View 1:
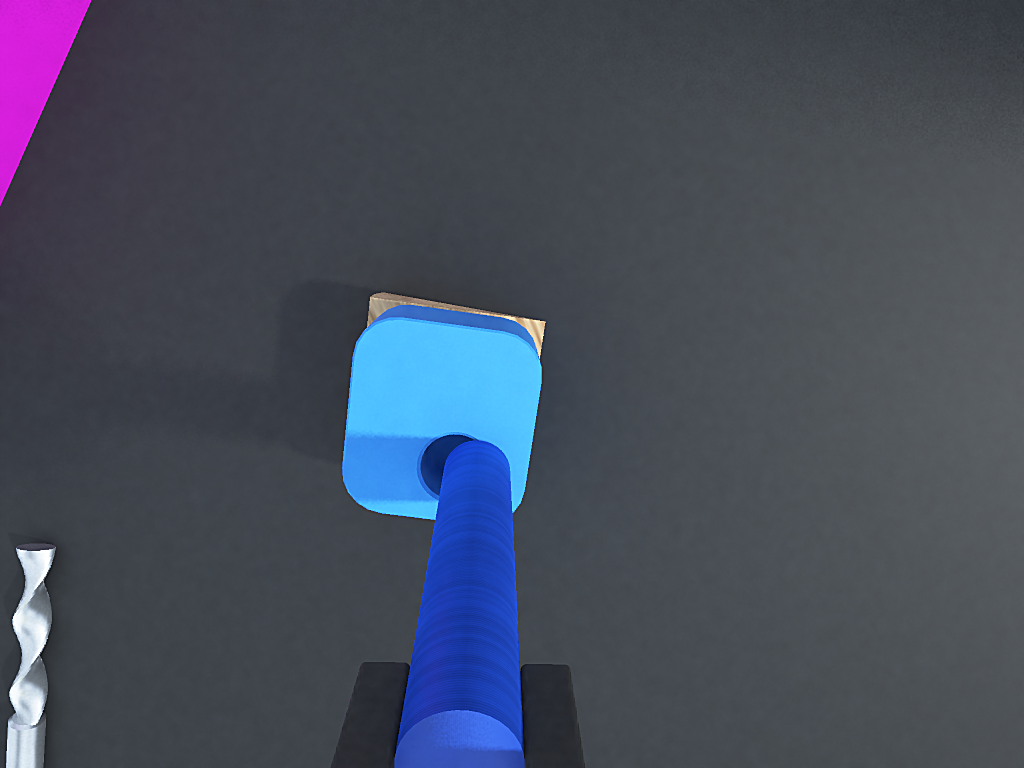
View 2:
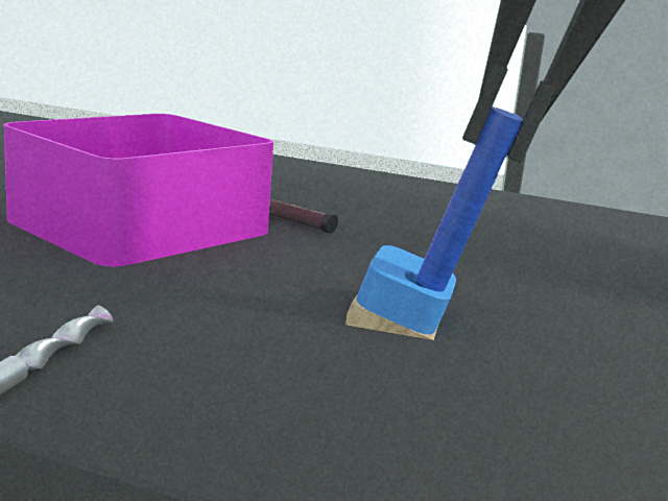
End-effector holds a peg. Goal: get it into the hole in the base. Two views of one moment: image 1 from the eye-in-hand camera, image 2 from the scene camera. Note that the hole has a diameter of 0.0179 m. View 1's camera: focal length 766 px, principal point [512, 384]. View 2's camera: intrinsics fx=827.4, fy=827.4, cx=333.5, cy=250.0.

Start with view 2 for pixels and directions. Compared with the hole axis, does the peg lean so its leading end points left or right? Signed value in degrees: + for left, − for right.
0

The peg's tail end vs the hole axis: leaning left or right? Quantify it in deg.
0°

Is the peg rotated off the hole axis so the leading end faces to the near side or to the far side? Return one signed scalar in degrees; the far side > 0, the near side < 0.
2

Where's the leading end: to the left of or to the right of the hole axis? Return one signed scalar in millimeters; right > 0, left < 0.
5.7

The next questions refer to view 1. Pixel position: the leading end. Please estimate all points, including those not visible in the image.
[477, 471]

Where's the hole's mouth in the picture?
[454, 468]

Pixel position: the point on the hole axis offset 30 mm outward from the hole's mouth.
[447, 515]

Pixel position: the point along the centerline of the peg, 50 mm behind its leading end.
[471, 569]

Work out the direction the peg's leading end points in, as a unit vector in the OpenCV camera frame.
[-0.02, -0.27, 0.96]

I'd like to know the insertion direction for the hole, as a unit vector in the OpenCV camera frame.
[-0.02, -0.24, 0.97]

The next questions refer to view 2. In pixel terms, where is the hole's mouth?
[420, 280]

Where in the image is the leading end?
[430, 283]

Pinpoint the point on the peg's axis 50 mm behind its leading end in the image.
[467, 202]

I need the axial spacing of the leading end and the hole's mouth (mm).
0.4 mm

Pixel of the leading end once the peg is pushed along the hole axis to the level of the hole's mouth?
[430, 284]

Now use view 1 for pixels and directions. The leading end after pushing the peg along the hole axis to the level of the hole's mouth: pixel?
[477, 470]
